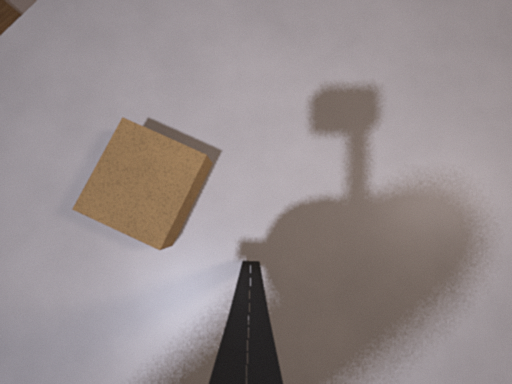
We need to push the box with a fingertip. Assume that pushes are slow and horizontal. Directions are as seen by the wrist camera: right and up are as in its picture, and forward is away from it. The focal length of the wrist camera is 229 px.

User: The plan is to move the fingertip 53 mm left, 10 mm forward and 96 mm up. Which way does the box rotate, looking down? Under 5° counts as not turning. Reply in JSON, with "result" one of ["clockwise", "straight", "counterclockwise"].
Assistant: {"result": "counterclockwise"}

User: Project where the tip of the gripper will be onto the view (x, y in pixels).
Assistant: (182, 135)

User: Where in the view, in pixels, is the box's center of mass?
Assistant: (148, 184)

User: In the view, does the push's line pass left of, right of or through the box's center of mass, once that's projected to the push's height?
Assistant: Right of it
